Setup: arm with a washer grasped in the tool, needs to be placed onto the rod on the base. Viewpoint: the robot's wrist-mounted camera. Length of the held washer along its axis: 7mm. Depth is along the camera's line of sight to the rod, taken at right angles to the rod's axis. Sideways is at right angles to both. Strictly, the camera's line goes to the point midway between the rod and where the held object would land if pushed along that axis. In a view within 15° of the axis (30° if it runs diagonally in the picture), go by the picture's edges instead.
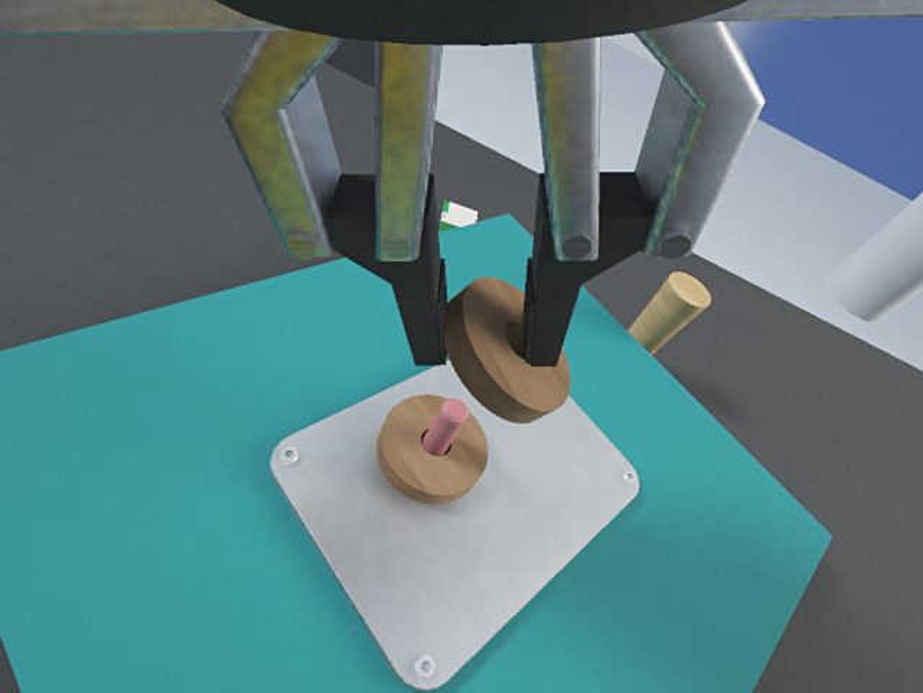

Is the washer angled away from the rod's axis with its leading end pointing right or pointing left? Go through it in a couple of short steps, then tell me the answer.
Leading end at [497, 355]
10 mm back along its center line: [531, 333]
If it were straight, that would be at [516, 326]
The difference has a component of 16.5 px right
At about 4.9 px/mm, that's 16.5 / 4.9 = 3.4 mm
Its top leans asin(3.4 / 10) = 20° that way, so its leading end points left
=> left

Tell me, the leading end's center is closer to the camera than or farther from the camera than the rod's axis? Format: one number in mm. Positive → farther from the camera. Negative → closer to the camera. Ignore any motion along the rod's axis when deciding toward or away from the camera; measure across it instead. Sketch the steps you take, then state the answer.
Leading end at [497, 355], rod at [456, 408]
Gap along the axis ≈ 28.1 mm
Pushed straight on, it lands at [456, 421]
Its miss has a component of 11.2 px closer to the camera
Scale that way ≈ 3.11 px/mm
Offset = 11.2 / 3.11 = 3.6 mm
=> -3.6
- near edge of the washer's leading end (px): [475, 400]
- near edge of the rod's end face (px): [452, 415]
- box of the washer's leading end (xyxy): [440, 293, 547, 424]
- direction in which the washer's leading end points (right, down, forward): [-0.66, 0.47, 0.59]
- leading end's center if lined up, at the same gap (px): [497, 342]
